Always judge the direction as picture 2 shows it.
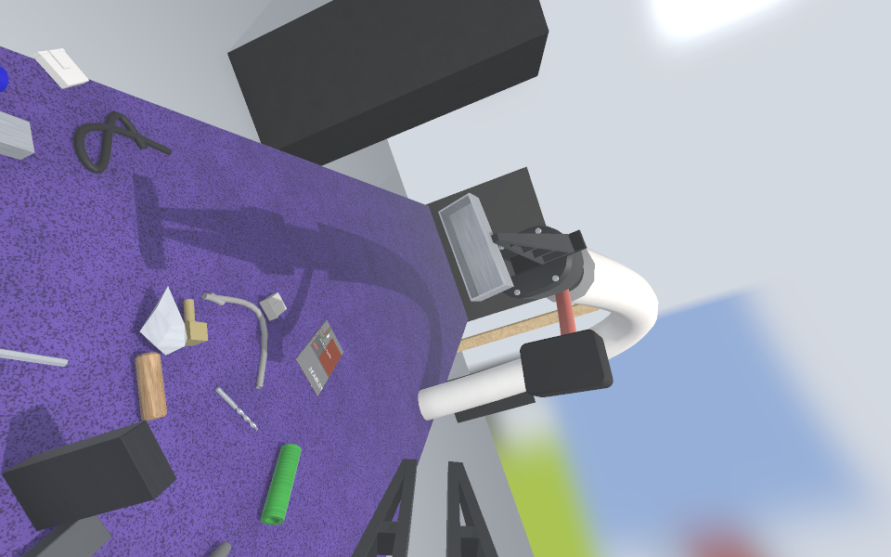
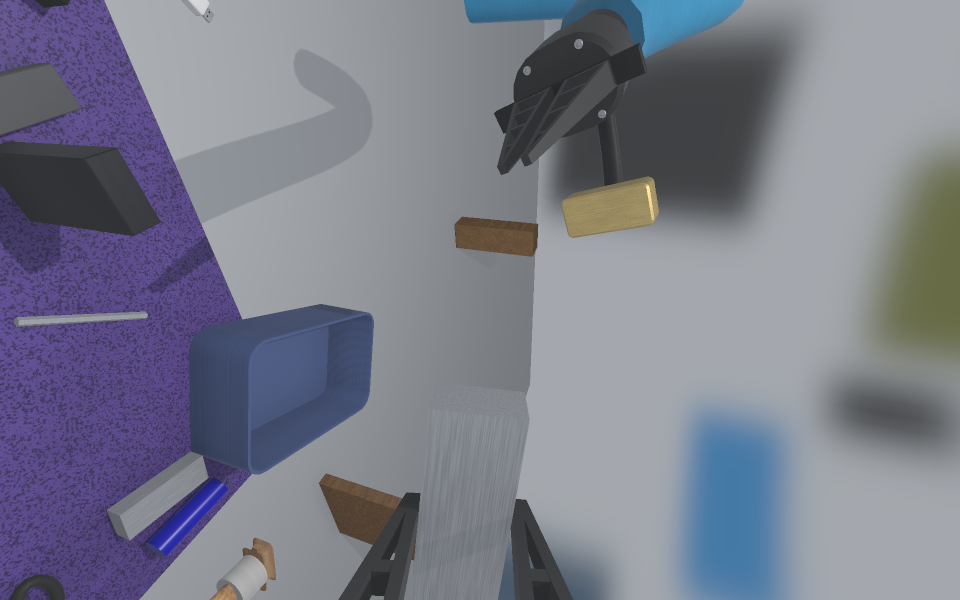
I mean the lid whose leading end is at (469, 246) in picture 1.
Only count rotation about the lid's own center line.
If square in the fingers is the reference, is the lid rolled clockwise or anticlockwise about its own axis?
clockwise
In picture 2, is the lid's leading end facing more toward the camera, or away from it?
away
